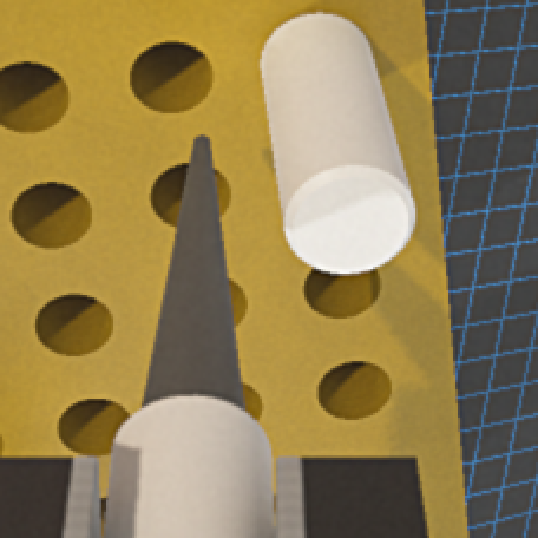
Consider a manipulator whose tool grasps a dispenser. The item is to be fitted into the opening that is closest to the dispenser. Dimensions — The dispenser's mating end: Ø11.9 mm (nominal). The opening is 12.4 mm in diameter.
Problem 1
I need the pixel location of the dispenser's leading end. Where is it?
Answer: (202, 142)
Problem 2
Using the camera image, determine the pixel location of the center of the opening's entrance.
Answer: (171, 77)
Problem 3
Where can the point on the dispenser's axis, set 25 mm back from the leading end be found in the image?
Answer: (198, 264)
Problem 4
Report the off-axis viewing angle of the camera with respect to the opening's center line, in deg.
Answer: 33
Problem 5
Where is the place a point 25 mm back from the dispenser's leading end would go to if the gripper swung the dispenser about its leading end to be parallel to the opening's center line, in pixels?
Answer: (210, 267)
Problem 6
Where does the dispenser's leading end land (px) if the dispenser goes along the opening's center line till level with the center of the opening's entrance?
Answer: (197, 79)
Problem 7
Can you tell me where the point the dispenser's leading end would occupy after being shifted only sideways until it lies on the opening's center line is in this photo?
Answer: (174, 141)
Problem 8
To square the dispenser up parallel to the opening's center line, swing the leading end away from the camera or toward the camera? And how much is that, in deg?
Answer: 1° toward
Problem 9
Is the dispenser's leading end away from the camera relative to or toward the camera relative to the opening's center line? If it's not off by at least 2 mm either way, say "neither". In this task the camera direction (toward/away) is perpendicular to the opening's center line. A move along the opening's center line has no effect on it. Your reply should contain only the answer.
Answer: neither
